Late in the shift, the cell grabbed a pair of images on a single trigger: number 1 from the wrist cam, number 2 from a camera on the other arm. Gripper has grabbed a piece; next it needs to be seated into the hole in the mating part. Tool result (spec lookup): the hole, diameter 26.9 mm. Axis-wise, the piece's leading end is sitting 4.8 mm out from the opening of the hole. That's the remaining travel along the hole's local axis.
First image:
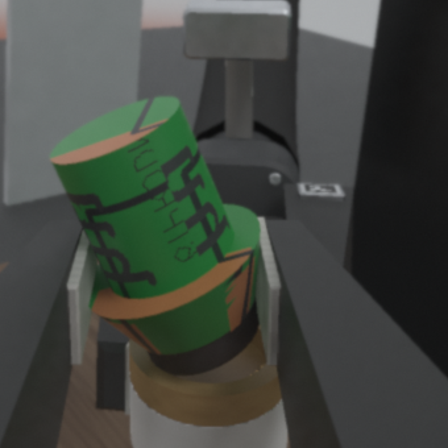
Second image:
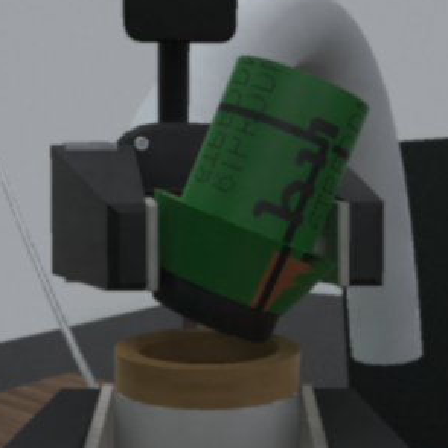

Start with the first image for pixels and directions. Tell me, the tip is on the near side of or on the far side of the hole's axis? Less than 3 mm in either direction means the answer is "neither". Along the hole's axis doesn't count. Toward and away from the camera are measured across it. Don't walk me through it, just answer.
Near side
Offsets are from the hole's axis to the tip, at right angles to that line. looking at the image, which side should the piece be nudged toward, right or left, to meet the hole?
right
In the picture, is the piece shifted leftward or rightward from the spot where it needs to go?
It's shifted leftward.
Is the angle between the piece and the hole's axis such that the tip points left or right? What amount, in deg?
22° right
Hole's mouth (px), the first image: [209, 340]
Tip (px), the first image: [206, 334]
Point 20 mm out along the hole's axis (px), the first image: [210, 261]
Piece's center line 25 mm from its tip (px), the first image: [163, 237]
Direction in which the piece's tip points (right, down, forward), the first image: [0.38, 0.90, 0.20]
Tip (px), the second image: [209, 317]
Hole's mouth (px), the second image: [207, 346]
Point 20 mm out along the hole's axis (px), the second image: [207, 246]
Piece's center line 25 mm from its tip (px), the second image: [254, 204]
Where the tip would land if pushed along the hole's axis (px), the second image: [209, 341]
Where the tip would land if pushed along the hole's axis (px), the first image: [206, 353]
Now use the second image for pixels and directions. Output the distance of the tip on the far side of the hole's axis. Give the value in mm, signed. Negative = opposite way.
4.7
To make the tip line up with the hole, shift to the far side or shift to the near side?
Near side
